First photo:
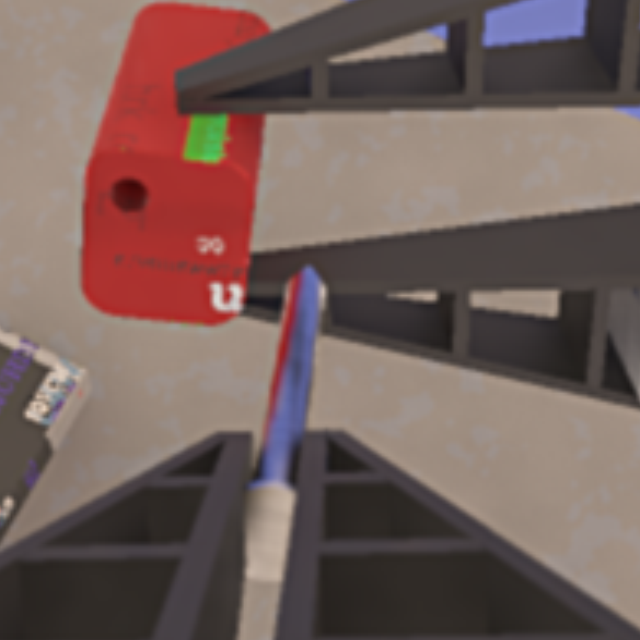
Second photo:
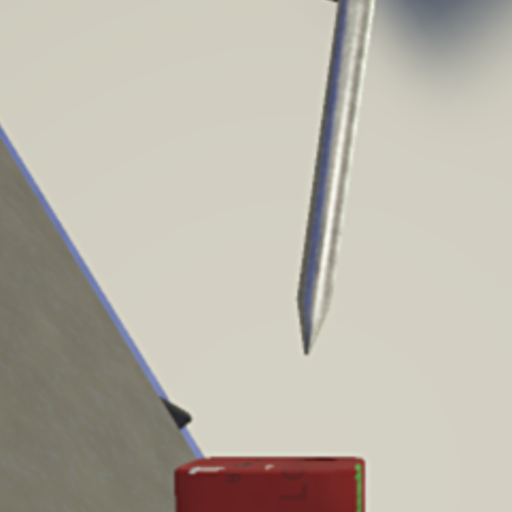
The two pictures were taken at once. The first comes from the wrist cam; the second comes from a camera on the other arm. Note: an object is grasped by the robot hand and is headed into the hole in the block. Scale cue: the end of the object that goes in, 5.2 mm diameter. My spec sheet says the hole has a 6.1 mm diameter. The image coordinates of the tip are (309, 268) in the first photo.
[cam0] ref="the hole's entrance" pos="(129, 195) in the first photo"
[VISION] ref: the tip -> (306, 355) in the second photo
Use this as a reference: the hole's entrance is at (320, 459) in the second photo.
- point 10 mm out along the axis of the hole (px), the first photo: (120, 228)
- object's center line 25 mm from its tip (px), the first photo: (297, 344)
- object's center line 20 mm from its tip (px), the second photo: (325, 218)
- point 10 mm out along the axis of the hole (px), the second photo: (319, 402)
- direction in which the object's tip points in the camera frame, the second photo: [-0.14, 0.99, 0.09]
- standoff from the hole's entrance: 18.1 mm
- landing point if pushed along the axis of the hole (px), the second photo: (308, 476)
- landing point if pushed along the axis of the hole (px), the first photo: (312, 206)
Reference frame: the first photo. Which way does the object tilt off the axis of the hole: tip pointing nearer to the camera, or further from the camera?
further
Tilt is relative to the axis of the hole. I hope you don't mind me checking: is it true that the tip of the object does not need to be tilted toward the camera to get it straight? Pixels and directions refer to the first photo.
No
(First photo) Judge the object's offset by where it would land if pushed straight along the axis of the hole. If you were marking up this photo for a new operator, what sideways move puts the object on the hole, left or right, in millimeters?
Left, 27.7 mm
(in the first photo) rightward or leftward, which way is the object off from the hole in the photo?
rightward
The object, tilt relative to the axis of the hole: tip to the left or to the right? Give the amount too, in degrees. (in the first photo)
3° right
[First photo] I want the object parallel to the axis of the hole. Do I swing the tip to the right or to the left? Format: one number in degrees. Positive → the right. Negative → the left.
-3
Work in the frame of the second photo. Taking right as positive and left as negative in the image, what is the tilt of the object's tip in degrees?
-9°
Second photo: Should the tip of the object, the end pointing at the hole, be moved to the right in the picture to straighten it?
Yes
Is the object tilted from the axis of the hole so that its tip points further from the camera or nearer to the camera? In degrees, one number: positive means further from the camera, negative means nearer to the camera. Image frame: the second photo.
-1
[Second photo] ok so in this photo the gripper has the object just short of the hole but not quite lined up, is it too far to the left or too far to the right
too far to the left
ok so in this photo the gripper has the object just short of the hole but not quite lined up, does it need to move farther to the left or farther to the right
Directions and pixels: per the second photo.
farther to the right
